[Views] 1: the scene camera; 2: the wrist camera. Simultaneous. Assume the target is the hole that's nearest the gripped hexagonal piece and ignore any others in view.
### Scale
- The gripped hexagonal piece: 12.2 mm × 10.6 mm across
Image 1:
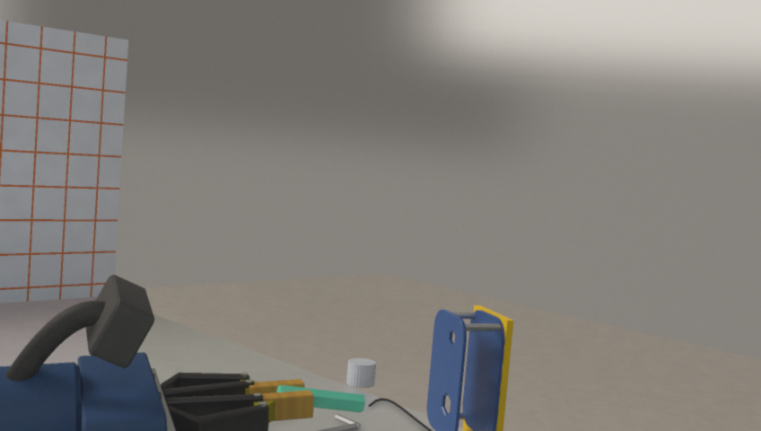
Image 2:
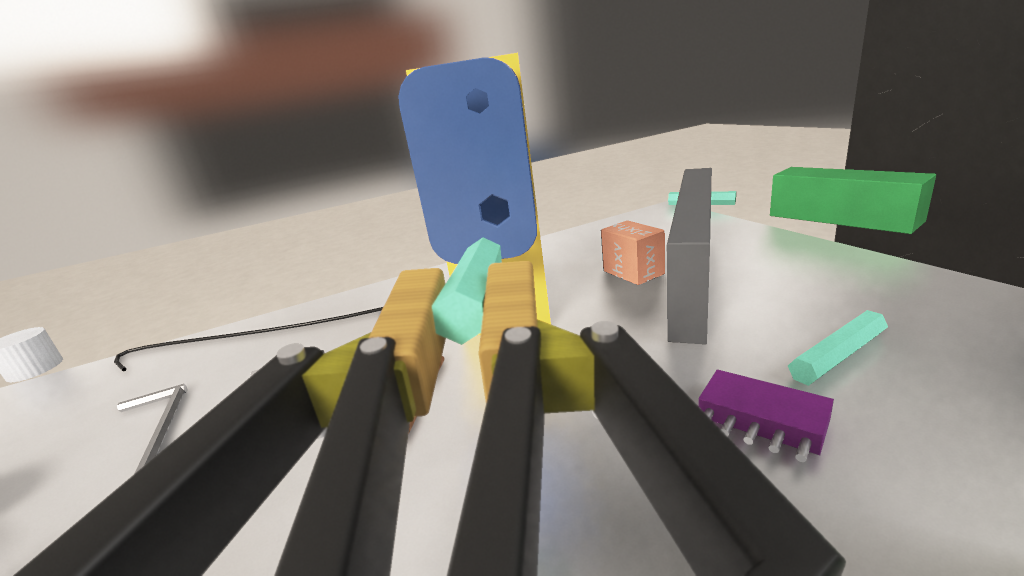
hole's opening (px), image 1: x=446, y=404
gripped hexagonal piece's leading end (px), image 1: x=362, y=403
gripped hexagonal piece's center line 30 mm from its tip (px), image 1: x=318, y=398
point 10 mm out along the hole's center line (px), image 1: x=432, y=404
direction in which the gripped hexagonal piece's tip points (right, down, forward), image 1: [0.92, 0.18, 0.34]
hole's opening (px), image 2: x=494, y=211
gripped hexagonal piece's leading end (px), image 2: x=484, y=255
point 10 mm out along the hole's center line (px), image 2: x=493, y=217
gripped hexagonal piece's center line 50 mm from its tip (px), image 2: x=462, y=307
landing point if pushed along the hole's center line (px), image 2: x=494, y=207
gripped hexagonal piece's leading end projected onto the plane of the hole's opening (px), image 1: x=446, y=401
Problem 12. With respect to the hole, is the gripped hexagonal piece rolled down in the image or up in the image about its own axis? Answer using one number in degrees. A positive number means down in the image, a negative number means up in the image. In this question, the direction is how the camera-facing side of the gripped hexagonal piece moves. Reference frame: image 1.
3
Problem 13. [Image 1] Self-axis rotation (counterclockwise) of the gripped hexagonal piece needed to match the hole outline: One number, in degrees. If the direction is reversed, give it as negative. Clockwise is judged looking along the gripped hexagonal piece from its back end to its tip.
3
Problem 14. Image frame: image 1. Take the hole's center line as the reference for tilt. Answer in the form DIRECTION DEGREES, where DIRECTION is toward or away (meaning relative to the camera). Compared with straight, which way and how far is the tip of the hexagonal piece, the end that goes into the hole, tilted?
away 2
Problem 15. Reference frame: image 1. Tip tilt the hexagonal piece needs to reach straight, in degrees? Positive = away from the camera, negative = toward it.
-2°
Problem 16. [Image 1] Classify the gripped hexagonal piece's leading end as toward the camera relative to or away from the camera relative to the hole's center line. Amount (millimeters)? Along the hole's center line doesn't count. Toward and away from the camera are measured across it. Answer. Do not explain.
toward, 0.5 mm
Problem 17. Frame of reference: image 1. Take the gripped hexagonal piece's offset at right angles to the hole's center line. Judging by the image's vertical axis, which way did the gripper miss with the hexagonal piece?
Up
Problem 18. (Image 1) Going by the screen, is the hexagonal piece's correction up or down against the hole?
The correction is down on the screen.
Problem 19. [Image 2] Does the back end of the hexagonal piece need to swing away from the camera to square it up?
Yes
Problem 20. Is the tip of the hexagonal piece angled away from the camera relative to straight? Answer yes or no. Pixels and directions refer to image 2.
yes
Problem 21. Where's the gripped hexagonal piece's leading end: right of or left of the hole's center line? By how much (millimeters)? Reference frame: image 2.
left, 0.5 mm
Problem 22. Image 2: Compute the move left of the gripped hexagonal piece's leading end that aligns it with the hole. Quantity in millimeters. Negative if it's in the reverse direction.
-0.5
